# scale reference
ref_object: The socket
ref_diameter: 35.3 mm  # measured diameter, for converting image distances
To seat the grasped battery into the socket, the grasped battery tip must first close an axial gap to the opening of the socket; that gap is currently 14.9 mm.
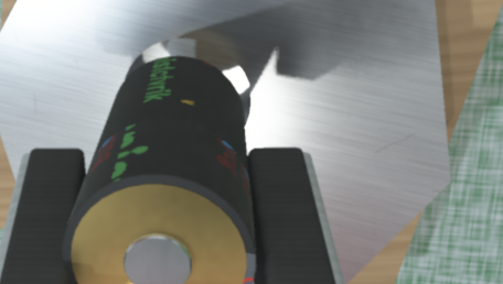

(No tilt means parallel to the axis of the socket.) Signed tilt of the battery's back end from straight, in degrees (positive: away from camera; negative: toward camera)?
-3°
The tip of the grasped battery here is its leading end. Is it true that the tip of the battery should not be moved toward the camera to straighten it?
No
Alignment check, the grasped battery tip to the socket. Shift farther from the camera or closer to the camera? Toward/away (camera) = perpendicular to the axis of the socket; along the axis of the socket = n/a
farther
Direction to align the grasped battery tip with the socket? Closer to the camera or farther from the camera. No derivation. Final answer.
farther
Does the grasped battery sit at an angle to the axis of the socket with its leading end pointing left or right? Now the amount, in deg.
5° left
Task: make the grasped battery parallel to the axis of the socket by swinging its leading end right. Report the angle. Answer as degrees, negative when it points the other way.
5
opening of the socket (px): (185, 100)
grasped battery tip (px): (178, 117)
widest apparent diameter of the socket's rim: 130 px
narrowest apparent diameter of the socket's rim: 118 px
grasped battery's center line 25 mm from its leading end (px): (171, 163)
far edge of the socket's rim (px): (165, 153)
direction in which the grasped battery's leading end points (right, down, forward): [0.09, -0.37, 0.93]
